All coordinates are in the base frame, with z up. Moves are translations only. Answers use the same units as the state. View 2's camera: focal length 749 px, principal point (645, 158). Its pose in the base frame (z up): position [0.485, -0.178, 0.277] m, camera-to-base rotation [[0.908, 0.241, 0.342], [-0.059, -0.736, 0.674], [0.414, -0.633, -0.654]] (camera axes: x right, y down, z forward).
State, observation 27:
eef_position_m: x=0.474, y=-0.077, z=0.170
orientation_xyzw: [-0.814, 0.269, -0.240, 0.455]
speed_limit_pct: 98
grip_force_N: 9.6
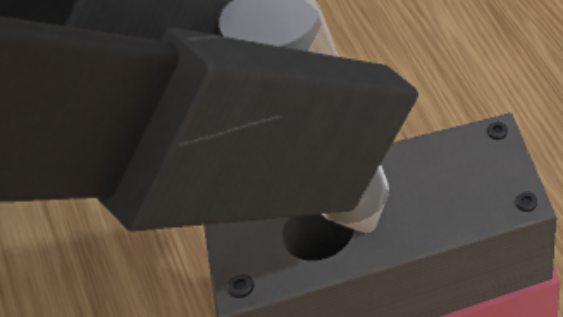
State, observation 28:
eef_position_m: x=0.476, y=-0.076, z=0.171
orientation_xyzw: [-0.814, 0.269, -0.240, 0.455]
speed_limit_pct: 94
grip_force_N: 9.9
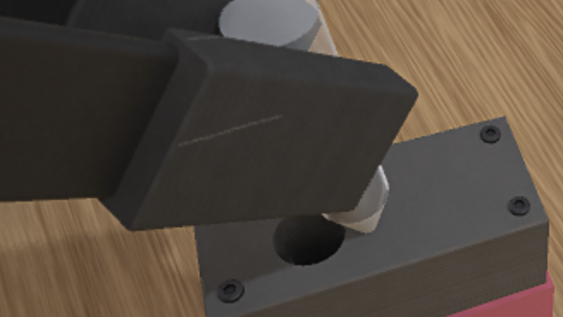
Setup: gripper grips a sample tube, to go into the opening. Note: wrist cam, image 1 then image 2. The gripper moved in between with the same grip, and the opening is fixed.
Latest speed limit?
94%
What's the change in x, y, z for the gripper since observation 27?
x=0.002, y=0.001, z=0.001
